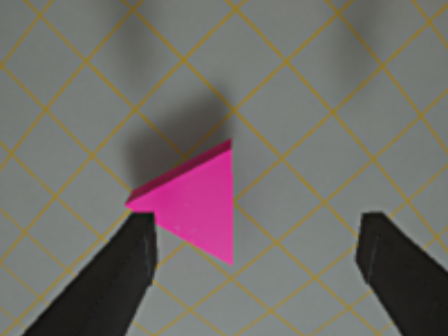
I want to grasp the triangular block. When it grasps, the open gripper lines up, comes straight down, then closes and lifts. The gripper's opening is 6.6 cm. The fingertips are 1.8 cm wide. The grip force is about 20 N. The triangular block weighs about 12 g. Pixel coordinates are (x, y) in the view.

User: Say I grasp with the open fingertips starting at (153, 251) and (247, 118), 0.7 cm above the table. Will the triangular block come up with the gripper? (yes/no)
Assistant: yes
